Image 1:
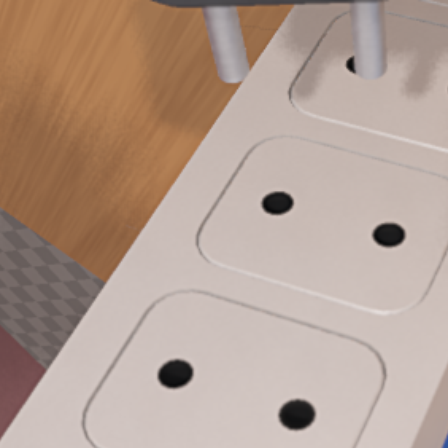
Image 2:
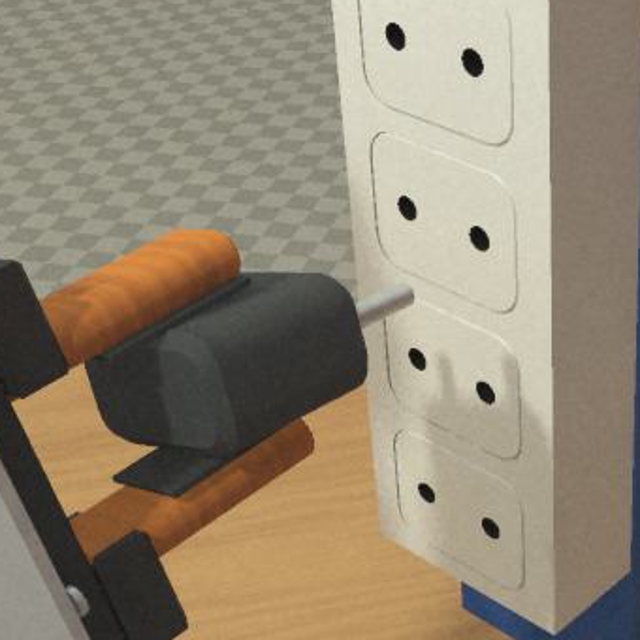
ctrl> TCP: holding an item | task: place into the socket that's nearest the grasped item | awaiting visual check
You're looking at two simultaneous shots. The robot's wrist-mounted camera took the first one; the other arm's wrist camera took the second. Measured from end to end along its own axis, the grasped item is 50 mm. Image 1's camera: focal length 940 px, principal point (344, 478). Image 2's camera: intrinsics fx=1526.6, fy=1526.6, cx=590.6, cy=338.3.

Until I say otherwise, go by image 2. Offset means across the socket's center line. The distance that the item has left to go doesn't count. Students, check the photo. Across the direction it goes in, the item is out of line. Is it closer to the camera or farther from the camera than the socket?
Closer
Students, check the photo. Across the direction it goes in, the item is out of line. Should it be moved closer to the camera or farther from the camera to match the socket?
Farther
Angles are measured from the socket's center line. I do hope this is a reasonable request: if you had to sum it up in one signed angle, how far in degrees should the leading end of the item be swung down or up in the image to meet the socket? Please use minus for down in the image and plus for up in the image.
+3.4°
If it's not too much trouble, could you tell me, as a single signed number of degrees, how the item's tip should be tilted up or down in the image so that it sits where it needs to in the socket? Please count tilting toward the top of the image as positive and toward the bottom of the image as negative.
+3.4°
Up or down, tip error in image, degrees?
Down 3.4°
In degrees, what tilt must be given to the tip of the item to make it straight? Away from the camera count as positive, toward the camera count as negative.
-3.9°
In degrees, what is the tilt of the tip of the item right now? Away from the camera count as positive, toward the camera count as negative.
+3.9°
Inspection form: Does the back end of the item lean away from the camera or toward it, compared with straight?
The back end leans 3.9° toward the camera.
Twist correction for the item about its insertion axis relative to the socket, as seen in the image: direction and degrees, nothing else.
clockwise 19.0°
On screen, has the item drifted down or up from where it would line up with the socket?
Down
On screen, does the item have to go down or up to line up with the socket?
Up
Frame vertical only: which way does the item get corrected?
Toward the top
